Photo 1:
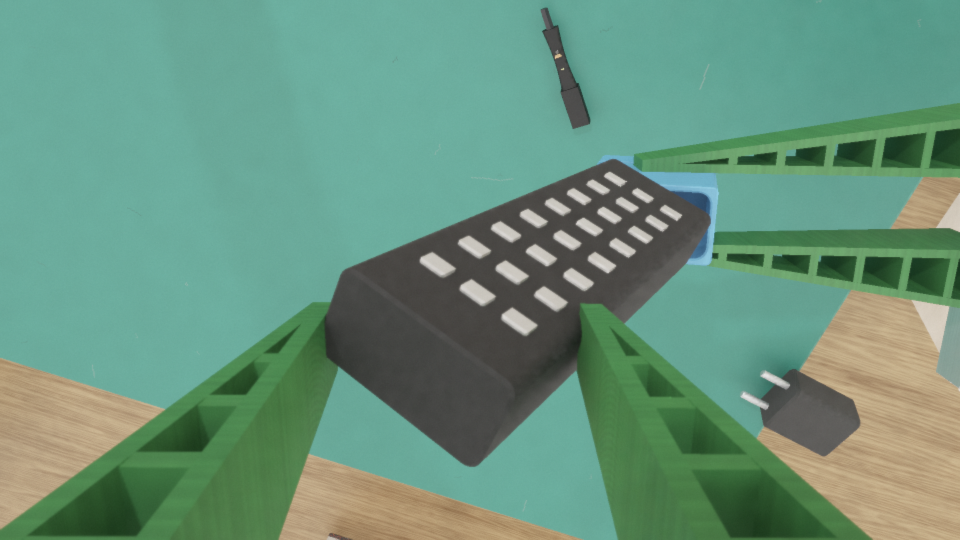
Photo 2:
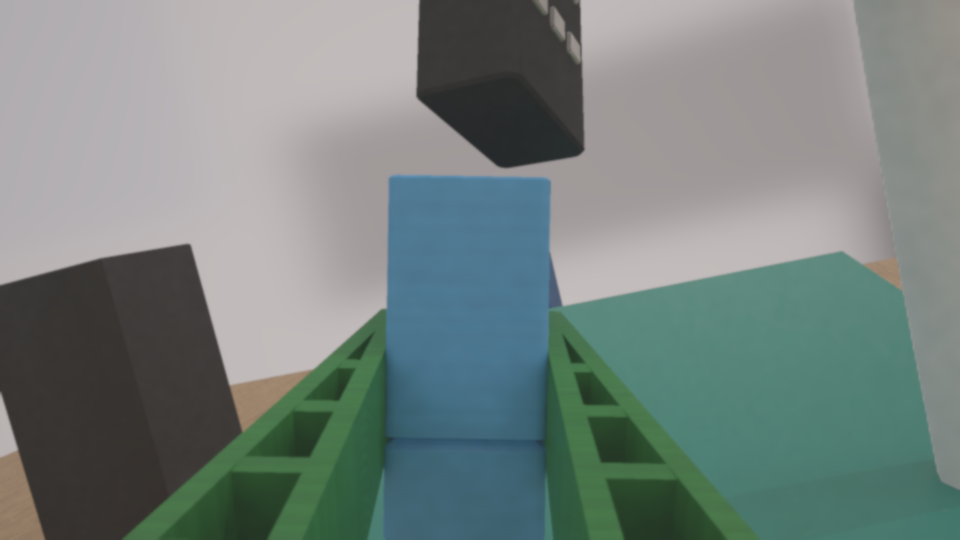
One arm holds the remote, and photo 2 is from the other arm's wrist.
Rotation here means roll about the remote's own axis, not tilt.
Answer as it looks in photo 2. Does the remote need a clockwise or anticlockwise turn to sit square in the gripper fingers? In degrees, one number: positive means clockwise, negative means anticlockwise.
24
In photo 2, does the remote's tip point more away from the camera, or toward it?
toward
